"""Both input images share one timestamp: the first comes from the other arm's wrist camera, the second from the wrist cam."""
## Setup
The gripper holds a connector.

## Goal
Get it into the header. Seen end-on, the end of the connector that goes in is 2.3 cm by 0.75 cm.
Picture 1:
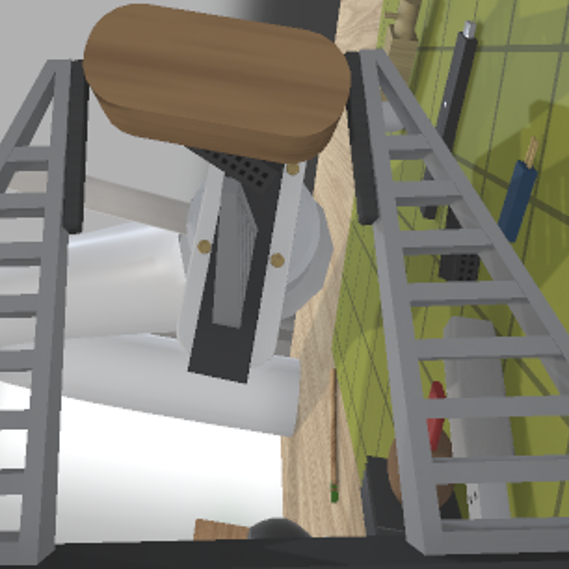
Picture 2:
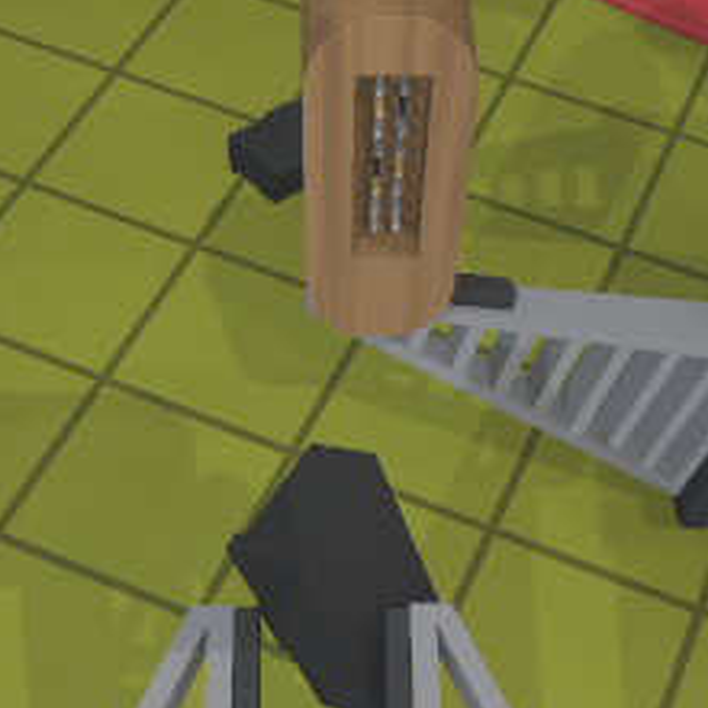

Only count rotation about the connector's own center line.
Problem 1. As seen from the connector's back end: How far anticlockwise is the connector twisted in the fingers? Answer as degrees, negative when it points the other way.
24
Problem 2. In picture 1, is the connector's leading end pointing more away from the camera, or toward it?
Toward
